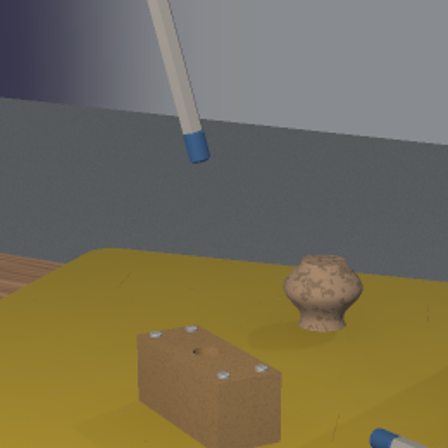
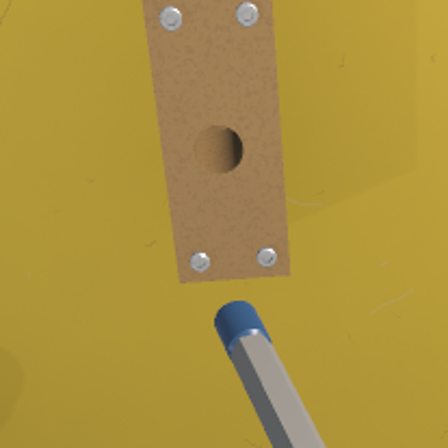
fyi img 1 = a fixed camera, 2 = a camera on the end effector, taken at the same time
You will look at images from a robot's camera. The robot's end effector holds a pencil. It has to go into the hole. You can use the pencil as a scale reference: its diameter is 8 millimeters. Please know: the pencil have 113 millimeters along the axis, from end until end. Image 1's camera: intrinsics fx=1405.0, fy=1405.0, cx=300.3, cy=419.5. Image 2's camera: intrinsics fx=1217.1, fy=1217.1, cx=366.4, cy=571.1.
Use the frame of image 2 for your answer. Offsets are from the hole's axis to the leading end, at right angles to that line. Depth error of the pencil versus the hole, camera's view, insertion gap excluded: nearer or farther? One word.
farther

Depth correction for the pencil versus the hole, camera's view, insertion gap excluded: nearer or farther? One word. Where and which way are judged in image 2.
nearer

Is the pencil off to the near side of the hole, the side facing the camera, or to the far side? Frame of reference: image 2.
far

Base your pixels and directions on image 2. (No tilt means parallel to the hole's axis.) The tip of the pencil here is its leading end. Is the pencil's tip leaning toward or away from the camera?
It's leaning toward the camera.

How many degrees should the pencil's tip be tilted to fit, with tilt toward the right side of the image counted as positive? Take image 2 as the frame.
13°

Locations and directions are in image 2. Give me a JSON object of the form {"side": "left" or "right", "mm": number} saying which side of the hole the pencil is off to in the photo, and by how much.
{"side": "right", "mm": 1.0}

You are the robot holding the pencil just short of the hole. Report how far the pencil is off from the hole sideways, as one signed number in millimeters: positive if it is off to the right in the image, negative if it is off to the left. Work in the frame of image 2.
+1.0 mm
